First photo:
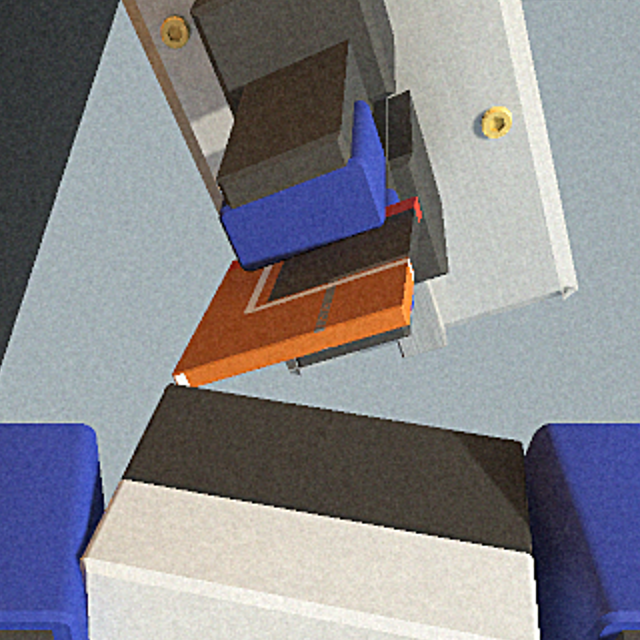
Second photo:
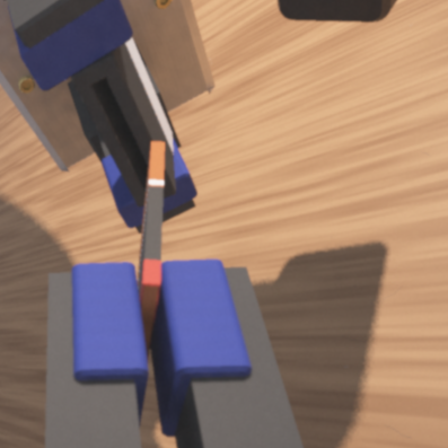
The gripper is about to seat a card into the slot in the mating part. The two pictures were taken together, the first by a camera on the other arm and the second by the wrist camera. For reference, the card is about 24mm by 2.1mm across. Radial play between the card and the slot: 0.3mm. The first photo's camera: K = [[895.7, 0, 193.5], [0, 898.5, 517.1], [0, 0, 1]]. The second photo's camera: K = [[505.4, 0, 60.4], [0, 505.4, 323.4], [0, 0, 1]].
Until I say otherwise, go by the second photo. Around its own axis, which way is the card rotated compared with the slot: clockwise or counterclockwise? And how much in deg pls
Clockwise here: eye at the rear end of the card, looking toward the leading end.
clockwise, 27°

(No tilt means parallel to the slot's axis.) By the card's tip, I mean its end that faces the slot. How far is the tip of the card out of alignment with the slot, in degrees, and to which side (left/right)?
2 degrees, right

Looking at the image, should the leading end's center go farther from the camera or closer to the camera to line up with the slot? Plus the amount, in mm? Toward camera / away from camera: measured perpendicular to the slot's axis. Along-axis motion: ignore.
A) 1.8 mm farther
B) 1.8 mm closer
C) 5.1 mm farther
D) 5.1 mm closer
D

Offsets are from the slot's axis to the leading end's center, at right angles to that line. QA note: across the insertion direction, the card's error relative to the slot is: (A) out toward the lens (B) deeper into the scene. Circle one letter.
B

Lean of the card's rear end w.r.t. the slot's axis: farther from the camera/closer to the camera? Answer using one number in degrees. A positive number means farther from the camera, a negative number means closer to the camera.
1
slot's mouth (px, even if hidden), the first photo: x=333, y=449
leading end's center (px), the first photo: x=284, y=351
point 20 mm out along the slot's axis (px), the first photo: x=355, y=340
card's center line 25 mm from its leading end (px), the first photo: x=316, y=257
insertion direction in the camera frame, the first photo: [-0.23, 0.62, -0.75]
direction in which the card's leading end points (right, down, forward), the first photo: [-0.23, 0.59, -0.78]
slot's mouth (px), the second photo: x=127, y=141
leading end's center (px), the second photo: x=150, y=202
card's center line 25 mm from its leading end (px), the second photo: x=145, y=307
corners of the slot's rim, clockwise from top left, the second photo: x=91, y=85, x=105, y=78, x=158, y=189, x=146, y=194
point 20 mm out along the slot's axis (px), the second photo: x=124, y=206
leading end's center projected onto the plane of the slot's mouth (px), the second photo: x=150, y=164
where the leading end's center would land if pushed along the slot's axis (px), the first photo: x=263, y=418

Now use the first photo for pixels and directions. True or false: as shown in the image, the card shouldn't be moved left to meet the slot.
True

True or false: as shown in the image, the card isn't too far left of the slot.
False
